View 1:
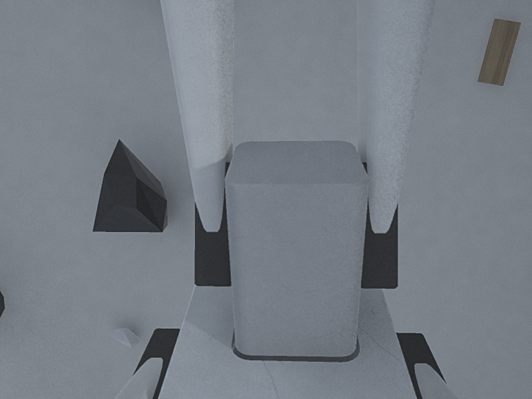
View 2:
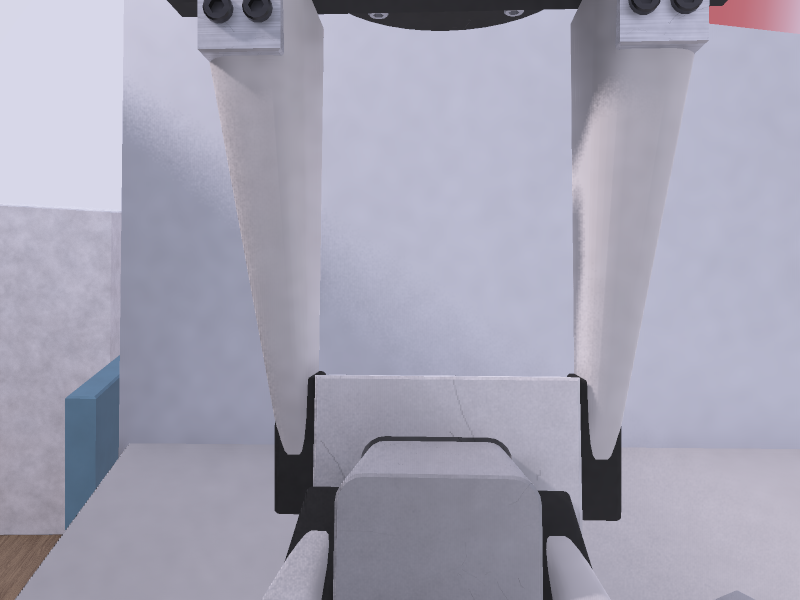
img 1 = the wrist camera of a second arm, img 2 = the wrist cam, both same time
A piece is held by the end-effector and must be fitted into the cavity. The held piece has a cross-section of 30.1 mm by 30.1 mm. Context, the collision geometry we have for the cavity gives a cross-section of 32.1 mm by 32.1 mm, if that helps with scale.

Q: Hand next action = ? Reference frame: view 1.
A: It's lined up and straight, so guide it straight in.

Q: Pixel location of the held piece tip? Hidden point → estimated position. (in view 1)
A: (294, 316)

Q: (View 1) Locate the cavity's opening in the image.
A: (294, 317)

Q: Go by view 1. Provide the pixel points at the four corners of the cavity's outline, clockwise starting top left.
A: (241, 282), (347, 283), (363, 362), (228, 359)

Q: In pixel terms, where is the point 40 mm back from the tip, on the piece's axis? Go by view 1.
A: (295, 180)

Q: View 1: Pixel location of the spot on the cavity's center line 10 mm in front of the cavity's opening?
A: (295, 287)

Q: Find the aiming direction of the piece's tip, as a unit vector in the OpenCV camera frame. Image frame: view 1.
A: [0.02, 0.91, 0.41]

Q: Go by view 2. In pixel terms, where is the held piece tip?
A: (436, 514)

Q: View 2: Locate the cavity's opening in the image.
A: (436, 514)

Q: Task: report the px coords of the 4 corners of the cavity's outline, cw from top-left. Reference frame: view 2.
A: (361, 435), (512, 437), (513, 596), (358, 591)

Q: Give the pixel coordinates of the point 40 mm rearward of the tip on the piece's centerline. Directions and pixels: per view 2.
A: (437, 571)

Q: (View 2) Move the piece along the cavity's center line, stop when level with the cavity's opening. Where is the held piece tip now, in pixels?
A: (436, 513)

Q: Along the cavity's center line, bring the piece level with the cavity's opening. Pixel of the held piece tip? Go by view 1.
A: (294, 317)
